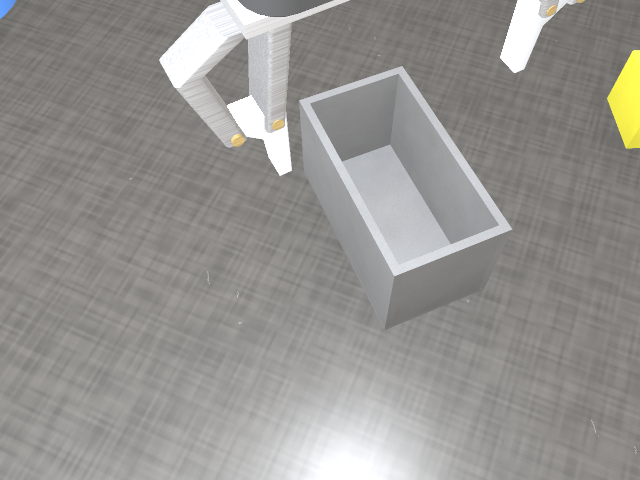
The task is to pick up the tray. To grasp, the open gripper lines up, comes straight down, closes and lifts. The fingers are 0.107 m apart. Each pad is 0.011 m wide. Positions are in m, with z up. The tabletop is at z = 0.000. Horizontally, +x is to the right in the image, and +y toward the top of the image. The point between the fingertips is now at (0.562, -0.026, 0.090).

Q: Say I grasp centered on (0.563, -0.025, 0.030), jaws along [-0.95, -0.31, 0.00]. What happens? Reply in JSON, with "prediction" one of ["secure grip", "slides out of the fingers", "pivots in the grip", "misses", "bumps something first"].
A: {"prediction": "secure grip"}
